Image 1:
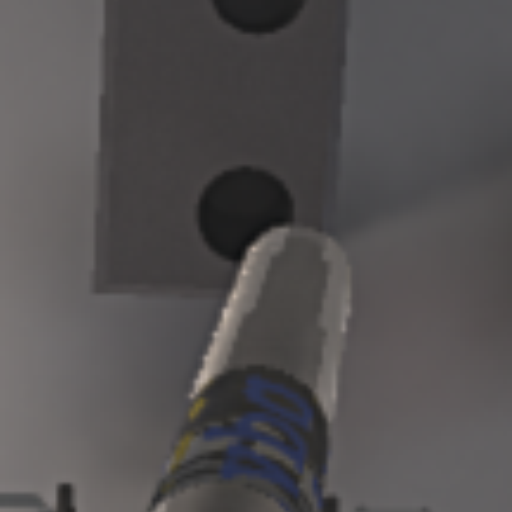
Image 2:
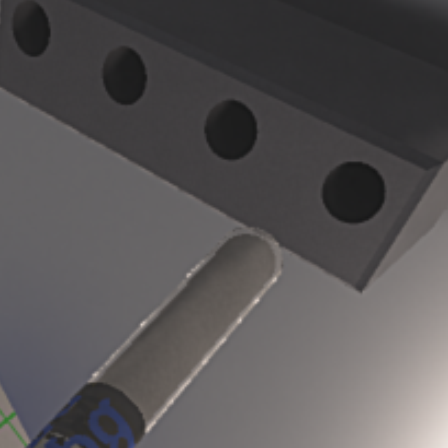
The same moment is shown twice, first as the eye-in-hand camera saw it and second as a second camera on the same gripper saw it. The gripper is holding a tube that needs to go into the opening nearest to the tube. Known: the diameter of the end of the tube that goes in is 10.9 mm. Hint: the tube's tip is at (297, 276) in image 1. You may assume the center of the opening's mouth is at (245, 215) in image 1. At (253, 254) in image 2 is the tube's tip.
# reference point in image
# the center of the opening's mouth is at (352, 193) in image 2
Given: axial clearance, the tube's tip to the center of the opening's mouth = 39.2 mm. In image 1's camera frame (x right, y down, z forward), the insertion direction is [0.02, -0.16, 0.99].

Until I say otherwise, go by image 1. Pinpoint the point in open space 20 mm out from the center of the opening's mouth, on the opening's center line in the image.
(249, 243)
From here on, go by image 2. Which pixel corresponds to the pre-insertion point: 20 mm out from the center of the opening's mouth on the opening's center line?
(301, 232)
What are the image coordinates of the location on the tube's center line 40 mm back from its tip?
(117, 406)
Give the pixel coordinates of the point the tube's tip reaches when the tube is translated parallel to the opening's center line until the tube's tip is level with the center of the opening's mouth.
(362, 171)
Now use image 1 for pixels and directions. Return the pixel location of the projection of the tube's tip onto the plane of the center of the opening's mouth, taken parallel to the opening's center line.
(281, 214)
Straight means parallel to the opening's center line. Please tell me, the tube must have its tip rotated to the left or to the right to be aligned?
To the left.
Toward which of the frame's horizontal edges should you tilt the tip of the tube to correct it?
Toward the bottom edge
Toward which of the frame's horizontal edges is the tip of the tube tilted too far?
Toward the top edge
